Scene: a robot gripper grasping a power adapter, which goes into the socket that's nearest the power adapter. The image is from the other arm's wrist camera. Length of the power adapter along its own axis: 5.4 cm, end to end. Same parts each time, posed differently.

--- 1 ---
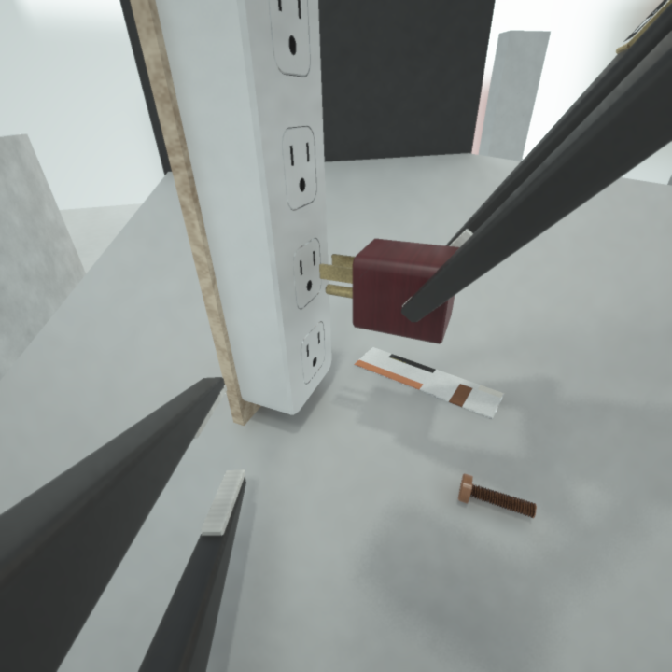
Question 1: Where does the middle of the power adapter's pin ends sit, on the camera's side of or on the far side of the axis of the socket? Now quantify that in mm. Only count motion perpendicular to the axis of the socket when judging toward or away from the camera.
far side, 0.1 mm
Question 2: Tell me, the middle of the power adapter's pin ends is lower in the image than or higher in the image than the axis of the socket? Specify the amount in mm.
lower, 0.2 mm
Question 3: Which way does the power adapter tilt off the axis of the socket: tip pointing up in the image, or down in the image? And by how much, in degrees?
up, 0.1 degrees
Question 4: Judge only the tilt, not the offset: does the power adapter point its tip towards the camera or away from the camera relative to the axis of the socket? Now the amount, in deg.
0.0 degrees
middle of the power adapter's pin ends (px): (326, 276)

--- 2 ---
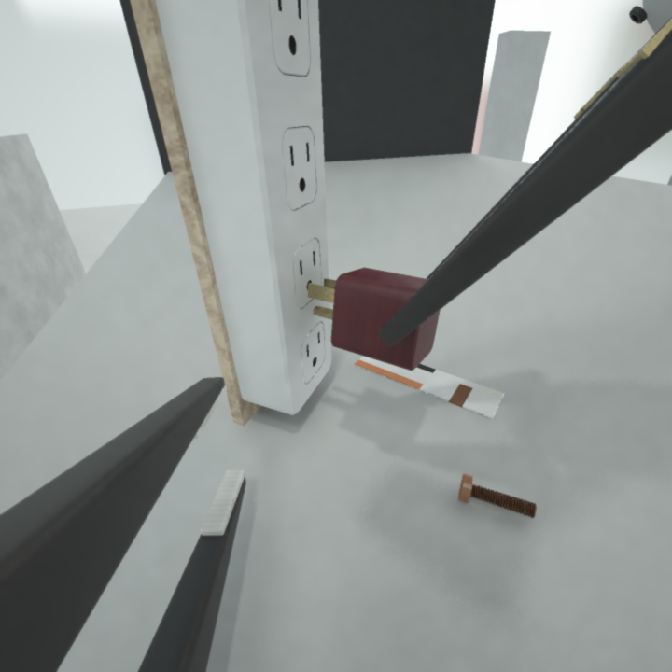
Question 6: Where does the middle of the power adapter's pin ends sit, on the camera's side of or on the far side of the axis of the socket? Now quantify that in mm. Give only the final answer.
far side, 4.8 mm
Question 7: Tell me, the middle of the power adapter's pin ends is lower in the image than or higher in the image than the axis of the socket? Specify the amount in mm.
lower, 10.4 mm
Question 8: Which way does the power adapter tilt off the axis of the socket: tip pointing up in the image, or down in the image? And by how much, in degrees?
up, 3.1 degrees
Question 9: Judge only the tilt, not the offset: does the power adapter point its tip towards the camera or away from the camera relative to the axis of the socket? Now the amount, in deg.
away, 6.9 degrees
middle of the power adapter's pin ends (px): (315, 298)

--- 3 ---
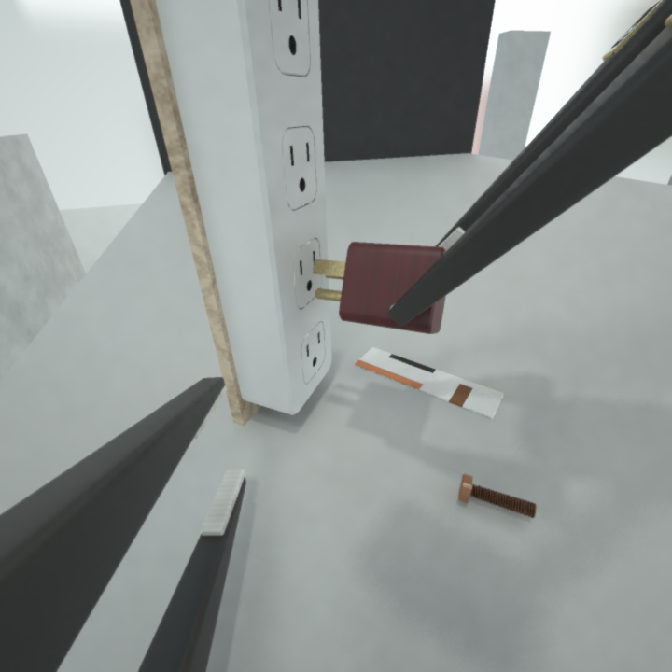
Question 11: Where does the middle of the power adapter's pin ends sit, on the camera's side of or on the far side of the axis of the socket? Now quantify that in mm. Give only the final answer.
far side, 0.9 mm
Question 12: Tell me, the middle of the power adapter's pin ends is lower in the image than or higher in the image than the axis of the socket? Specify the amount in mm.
lower, 2.3 mm
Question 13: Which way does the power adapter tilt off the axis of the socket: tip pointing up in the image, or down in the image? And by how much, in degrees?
down, 2.2 degrees
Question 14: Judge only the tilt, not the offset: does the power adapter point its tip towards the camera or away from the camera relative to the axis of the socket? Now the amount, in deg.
away, 2.0 degrees
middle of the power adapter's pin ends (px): (318, 280)

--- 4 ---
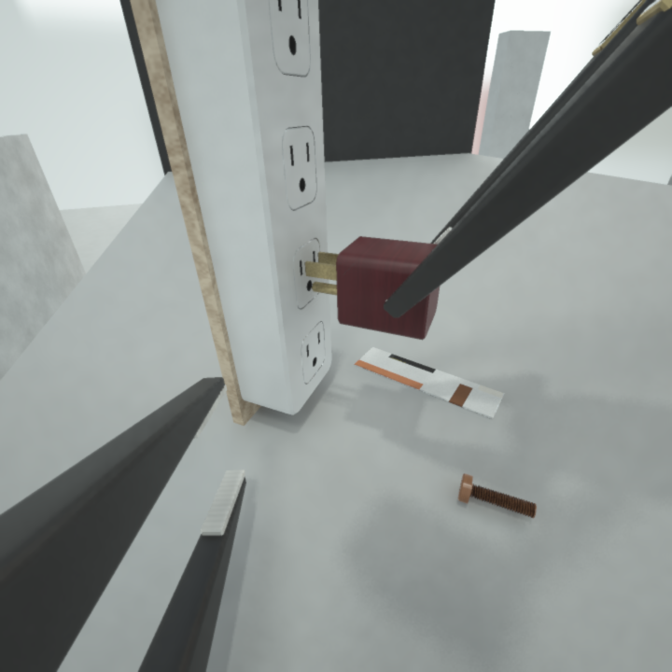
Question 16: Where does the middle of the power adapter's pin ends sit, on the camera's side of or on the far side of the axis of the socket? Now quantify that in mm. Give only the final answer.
0.0 mm
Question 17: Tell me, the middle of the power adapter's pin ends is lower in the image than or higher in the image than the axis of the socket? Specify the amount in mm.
0.0 mm
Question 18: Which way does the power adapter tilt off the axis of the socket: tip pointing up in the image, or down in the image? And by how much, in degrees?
0.0 degrees
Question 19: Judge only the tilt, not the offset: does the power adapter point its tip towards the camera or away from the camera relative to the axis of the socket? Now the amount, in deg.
0.0 degrees
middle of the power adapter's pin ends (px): (312, 274)

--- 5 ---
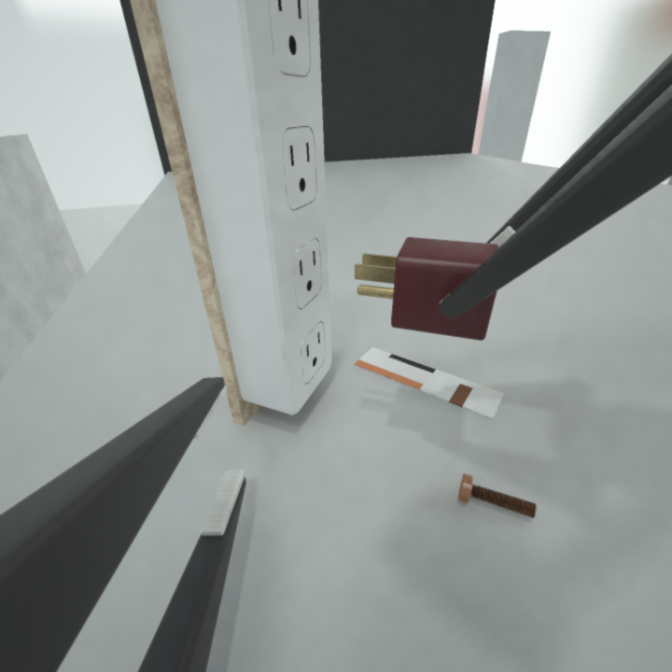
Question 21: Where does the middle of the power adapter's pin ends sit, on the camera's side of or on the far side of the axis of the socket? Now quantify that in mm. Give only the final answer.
far side, 2.2 mm
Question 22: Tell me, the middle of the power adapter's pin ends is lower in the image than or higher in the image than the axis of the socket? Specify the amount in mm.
higher, 1.7 mm
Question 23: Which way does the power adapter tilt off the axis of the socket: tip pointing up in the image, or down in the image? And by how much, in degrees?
down, 1.6 degrees
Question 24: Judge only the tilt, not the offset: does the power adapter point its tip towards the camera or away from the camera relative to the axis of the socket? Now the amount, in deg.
towards, 5.4 degrees
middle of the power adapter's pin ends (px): (358, 277)

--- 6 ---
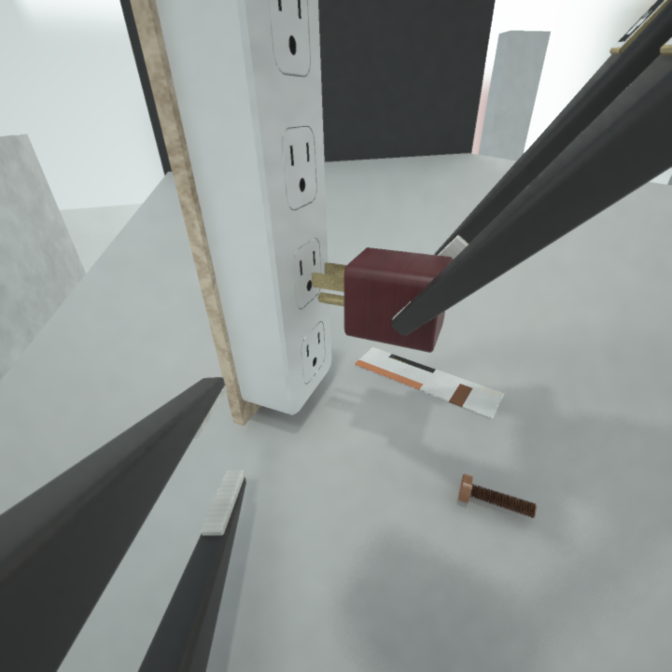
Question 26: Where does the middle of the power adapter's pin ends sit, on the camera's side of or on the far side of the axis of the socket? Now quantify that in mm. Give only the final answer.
camera's side, 0.5 mm
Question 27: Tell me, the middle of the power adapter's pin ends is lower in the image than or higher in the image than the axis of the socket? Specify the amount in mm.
lower, 4.3 mm
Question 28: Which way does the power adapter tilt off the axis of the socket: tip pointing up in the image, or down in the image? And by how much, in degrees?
0.0 degrees
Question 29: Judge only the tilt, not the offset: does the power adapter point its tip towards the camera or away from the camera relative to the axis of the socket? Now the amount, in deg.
0.0 degrees
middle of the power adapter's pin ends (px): (319, 285)

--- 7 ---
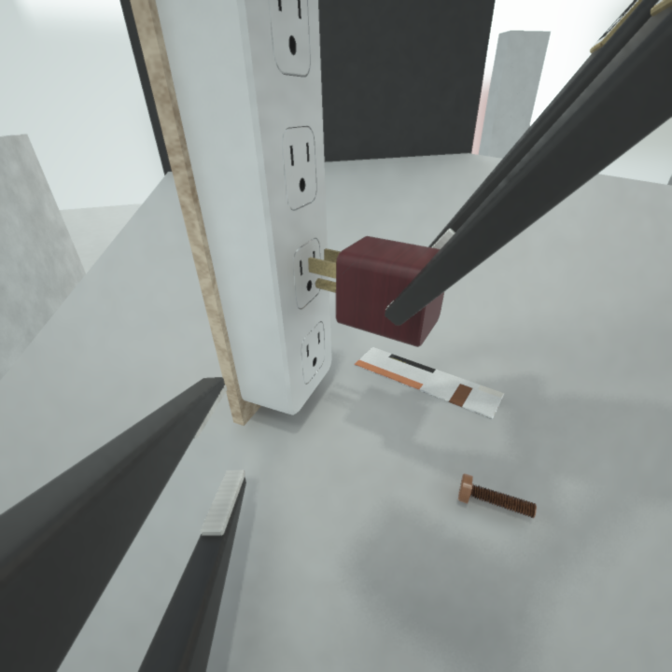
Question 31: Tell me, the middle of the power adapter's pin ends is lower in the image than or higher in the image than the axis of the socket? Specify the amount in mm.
higher, 1.8 mm
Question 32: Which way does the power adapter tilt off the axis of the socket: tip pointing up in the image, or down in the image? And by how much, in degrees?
up, 4.7 degrees
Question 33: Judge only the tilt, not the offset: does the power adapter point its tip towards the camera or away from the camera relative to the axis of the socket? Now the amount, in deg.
away, 5.1 degrees
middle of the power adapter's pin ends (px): (317, 270)

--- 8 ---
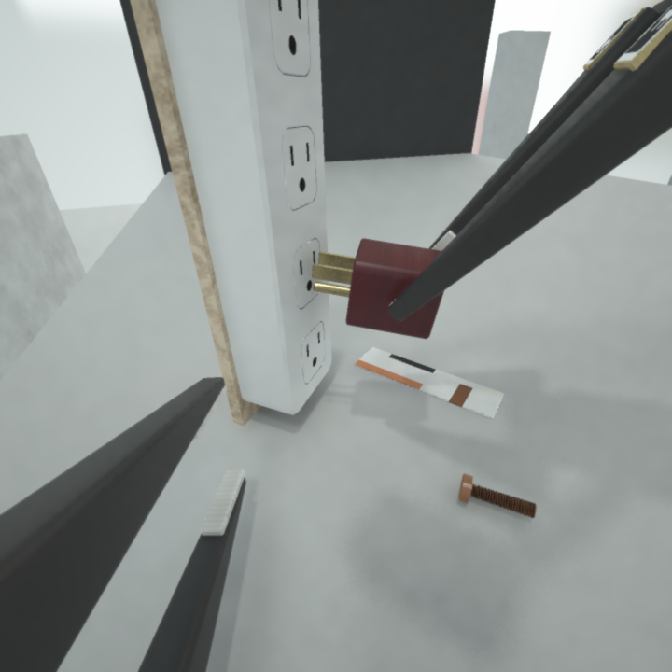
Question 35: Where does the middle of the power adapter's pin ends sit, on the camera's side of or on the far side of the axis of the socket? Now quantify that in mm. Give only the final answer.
0.0 mm
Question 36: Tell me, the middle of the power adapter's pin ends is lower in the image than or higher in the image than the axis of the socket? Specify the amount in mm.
0.0 mm
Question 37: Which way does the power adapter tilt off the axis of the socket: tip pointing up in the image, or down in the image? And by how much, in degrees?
up, 1.2 degrees
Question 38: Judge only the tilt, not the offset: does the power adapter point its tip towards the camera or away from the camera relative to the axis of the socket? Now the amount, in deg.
towards, 15.8 degrees
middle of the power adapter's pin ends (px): (314, 274)
